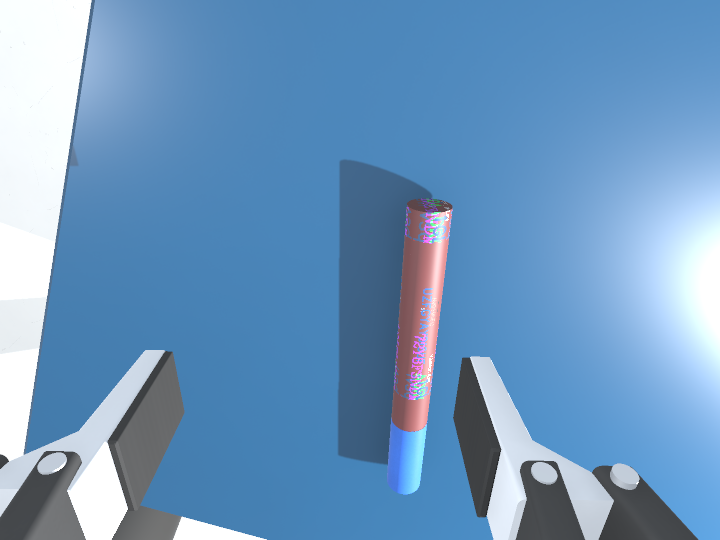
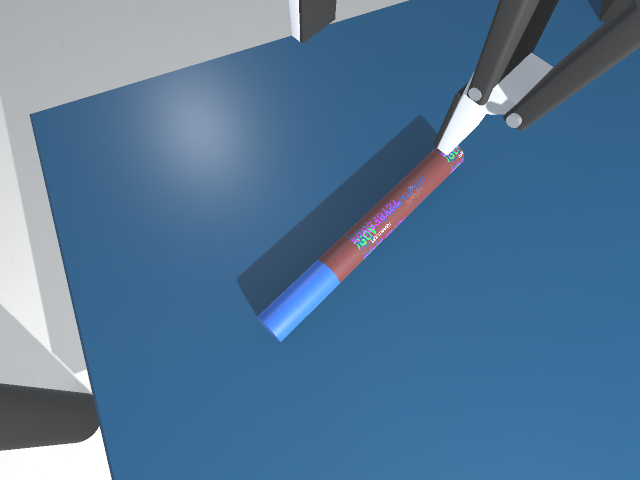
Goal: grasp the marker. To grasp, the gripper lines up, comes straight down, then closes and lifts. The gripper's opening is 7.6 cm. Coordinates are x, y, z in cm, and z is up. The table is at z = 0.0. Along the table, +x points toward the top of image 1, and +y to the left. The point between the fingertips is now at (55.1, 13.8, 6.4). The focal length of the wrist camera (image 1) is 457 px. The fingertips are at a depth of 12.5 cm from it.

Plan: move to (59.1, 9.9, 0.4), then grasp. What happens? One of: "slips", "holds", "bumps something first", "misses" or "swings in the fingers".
holds

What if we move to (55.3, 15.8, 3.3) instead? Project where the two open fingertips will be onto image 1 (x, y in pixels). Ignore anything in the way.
(151, 313) and (380, 318)

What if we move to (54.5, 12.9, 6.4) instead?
(214, 397) and (487, 403)

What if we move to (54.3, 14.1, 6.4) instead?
(171, 403) and (441, 409)

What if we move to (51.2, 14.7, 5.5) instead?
(182, 456) and (413, 460)

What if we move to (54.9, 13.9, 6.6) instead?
(172, 391) and (452, 397)

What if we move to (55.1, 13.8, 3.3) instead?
(213, 320) and (439, 324)

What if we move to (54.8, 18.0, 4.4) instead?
(70, 347) and (310, 352)
